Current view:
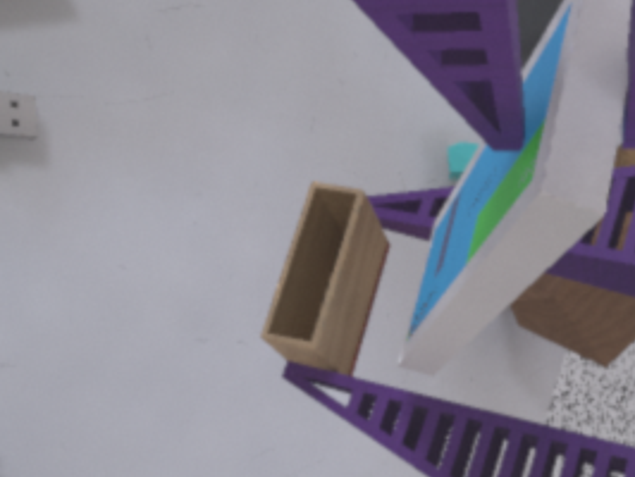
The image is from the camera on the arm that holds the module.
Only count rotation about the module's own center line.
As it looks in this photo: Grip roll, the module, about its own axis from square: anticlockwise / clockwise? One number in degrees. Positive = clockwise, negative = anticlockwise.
11
